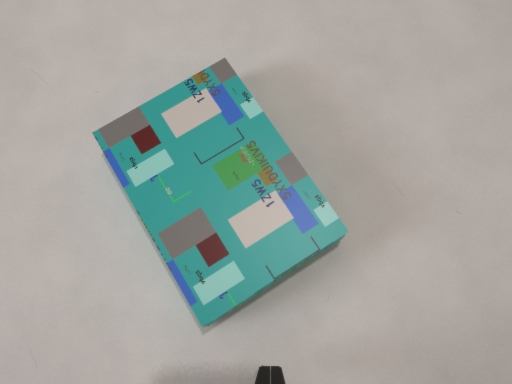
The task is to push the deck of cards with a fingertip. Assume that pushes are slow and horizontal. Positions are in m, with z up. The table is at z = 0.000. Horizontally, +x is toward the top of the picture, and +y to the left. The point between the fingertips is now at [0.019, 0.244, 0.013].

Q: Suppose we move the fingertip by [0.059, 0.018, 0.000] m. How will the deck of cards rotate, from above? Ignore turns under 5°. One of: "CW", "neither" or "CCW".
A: neither

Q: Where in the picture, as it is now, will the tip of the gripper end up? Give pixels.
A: [225, 218]
